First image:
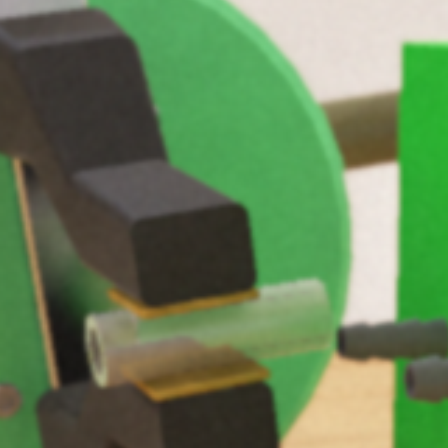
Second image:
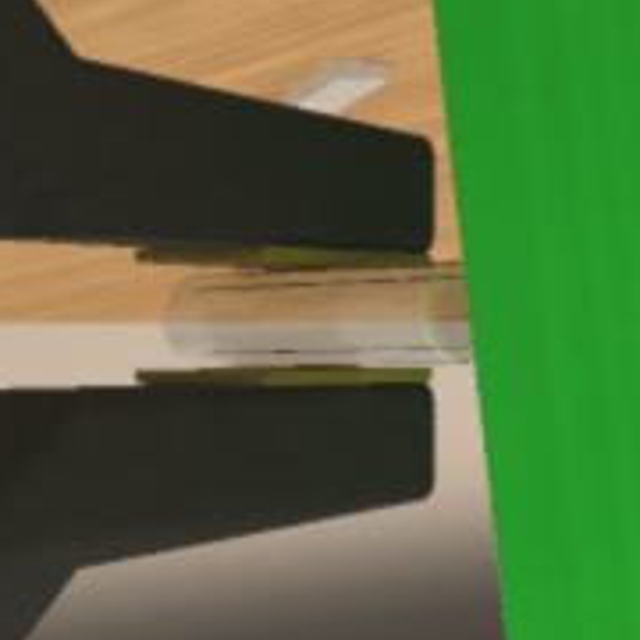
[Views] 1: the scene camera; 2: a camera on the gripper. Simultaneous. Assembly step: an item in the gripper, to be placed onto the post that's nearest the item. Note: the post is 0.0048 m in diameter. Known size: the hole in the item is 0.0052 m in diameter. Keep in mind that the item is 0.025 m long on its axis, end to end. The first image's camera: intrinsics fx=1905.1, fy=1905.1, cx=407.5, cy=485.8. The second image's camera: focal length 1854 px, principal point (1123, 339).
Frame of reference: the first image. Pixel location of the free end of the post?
(340, 342)
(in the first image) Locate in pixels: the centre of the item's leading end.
(323, 313)
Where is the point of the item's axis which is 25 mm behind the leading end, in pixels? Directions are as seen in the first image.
(98, 351)
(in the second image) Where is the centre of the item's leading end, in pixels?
(463, 312)
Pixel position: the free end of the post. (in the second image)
(480, 261)
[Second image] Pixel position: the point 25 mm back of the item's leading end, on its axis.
(208, 321)
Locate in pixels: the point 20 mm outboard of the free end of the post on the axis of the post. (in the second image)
(264, 303)
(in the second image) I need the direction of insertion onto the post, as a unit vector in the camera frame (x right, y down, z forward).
[0.92, -0.14, -0.35]
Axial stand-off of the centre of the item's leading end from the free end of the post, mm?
2 mm
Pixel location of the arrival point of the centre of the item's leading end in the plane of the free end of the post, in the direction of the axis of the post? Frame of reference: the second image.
(486, 307)
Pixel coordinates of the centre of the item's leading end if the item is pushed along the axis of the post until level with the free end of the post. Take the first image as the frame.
(341, 312)
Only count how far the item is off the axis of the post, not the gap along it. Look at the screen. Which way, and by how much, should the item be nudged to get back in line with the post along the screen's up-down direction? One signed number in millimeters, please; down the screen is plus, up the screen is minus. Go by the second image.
-3 mm
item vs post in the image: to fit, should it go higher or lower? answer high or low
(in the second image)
high
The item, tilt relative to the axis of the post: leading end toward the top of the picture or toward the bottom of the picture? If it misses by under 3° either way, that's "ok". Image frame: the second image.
down
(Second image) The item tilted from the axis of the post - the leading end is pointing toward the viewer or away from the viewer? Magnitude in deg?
toward, 3°
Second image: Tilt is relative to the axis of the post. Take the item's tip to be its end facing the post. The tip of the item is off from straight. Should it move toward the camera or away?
away
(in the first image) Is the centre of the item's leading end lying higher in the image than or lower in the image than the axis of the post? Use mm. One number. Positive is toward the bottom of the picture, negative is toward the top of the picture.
-3
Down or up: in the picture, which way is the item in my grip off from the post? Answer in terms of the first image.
up
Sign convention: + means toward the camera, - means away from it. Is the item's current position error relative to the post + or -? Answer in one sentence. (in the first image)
The error is +.
